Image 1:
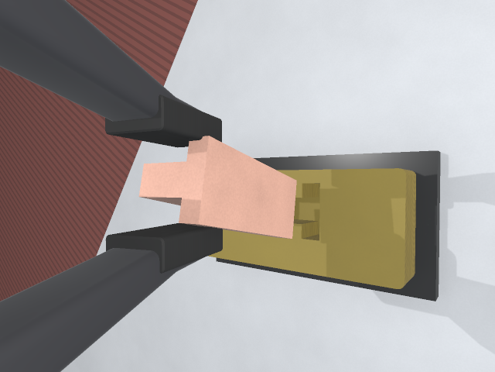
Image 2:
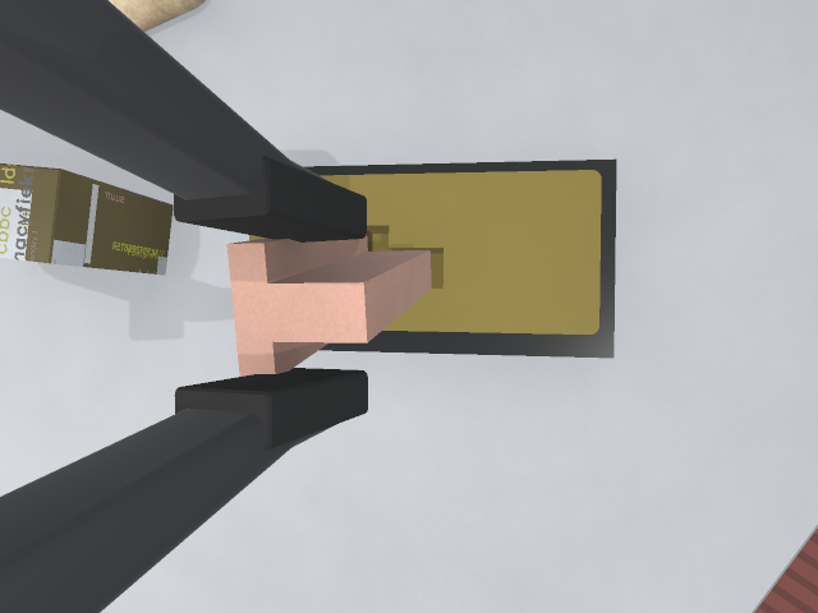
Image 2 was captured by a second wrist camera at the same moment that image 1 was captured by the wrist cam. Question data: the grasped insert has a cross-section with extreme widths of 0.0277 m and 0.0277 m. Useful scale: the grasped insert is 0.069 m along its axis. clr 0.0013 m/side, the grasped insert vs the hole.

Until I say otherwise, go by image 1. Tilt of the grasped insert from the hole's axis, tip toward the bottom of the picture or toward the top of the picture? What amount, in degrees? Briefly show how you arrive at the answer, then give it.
Tip at (268, 208)
50 mm back along its center line: (206, 190)
If it were straight, that would be at (197, 215)
The difference has a component of 23.6 px toward the top of the picture
At about 2.67 px/mm, that's 23.6 / 2.67 = 8.8 mm
Its back end leans asin(8.8 / 50) = 10° that way, so its tip points toward the bottom of the picture
Answer: 10 degrees down
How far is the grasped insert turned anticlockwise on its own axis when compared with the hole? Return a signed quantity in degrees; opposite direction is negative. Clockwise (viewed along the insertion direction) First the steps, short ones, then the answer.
Across its tip, its midline runs from (266, 236) to (271, 180)
Matched to the hole, that would run from (265, 236) to (271, 180)
So it's rolled about 1° anticlockwise
Answer: 1
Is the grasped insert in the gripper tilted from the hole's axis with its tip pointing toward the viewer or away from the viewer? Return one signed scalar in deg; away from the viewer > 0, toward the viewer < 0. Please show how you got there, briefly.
Tip at (268, 208)
50 mm back along its center line: (206, 190)
If it were straight, that would be at (197, 215)
The difference has a component of 9.2 px toward the viewer
At about 1.96 px/mm, that's 9.2 / 1.96 = 4.7 mm
Its back end leans asin(4.7 / 50) = 5° that way, so its tip points away from the viewer
Answer: 5
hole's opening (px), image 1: (294, 210)
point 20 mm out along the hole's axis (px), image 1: (275, 212)
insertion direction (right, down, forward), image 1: [0.58, 0.00, 0.81]
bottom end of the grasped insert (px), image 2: (387, 269)
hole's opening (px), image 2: (401, 267)
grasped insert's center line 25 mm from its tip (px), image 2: (363, 281)
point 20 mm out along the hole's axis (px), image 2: (390, 263)
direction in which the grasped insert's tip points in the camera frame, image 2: [0.22, -0.18, 0.96]
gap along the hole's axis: 26.4 mm
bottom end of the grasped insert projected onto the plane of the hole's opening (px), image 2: (401, 274)
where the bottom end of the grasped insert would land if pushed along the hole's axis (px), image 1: (294, 206)
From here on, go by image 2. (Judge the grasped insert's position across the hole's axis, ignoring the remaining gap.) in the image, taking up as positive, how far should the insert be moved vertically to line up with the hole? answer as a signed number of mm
+2.5 mm
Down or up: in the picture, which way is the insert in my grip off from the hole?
down
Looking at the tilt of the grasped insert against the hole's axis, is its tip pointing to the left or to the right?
right
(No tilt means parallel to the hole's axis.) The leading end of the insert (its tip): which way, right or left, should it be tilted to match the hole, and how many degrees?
Left, 4°
